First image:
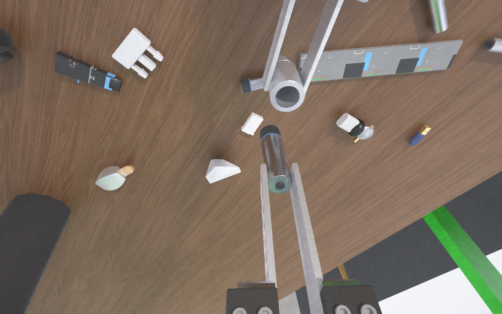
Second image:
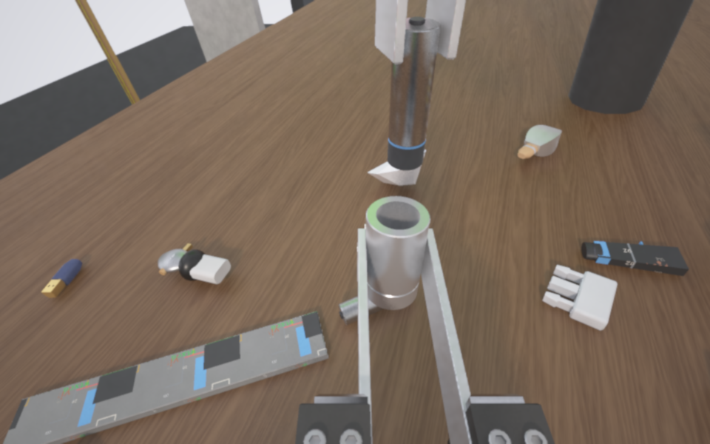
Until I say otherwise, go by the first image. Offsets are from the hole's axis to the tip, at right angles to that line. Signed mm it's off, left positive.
16 mm

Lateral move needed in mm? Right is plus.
16 mm

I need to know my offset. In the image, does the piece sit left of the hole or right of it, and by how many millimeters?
Left of it, 16 mm

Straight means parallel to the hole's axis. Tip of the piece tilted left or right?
Left

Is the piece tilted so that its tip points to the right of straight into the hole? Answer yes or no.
no

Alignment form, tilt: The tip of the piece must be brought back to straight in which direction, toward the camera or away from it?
The tip must be brought back 2° toward the camera.

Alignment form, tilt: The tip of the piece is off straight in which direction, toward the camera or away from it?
The tip is off straight by 2° away from the camera.

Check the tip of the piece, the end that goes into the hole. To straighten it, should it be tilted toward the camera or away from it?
Toward the camera

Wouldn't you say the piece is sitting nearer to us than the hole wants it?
No

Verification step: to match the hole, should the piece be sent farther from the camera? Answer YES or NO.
NO

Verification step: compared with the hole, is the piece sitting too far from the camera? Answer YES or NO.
YES
